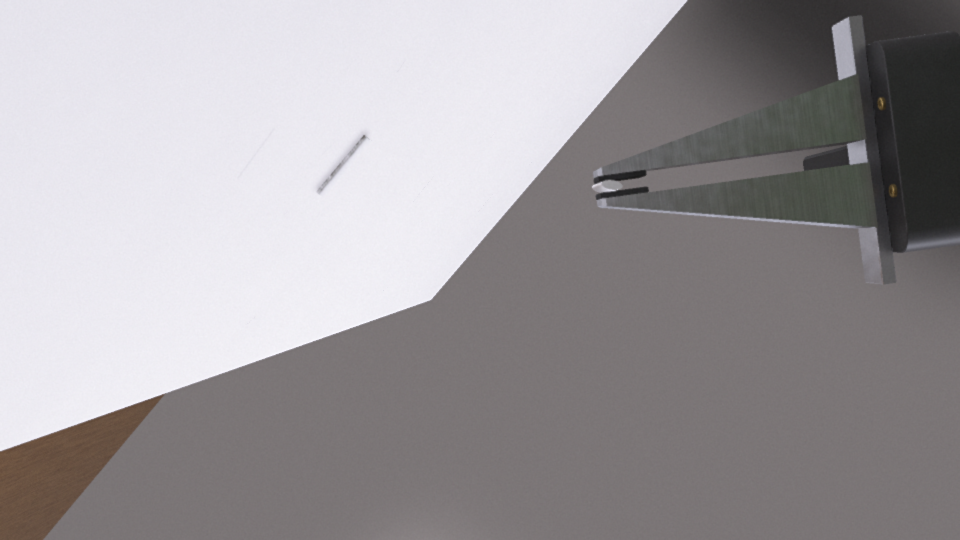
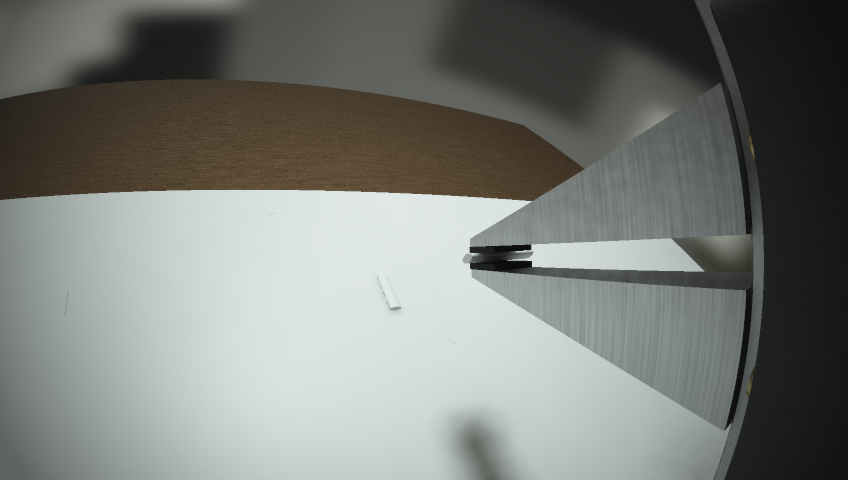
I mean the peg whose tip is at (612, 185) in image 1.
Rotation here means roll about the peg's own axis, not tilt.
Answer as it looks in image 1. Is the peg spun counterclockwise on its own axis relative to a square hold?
no
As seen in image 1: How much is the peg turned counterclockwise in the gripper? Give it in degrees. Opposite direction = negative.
-16
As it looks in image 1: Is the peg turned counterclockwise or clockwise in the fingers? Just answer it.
clockwise
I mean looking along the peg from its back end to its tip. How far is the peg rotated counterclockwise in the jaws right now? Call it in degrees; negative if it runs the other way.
16
